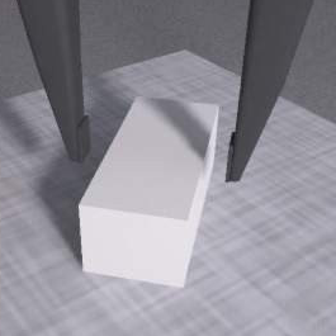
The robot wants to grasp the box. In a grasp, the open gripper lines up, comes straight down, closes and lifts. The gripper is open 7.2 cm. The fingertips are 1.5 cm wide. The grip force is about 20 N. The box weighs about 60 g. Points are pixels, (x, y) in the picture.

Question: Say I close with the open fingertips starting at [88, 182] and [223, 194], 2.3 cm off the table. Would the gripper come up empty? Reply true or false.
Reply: false
